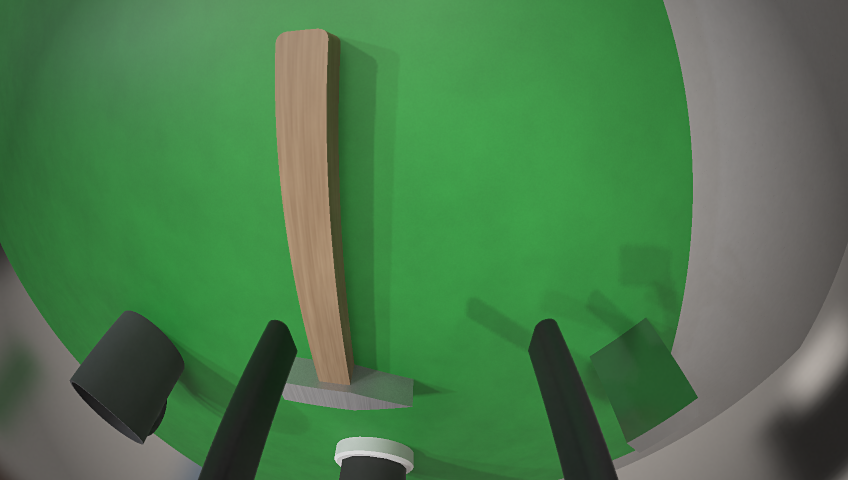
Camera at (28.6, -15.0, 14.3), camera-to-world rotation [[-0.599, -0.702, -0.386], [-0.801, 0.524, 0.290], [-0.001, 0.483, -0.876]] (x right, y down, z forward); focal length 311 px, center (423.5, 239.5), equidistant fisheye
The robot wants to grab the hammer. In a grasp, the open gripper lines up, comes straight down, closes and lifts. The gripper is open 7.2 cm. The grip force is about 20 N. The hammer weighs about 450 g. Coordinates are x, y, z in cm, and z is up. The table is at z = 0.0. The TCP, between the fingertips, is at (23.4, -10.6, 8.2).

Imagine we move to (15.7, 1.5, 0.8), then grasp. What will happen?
A finger hits the hammer on the way in.

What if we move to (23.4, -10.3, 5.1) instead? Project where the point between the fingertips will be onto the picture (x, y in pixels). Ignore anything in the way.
(406, 284)

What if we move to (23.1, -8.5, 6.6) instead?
(371, 337)
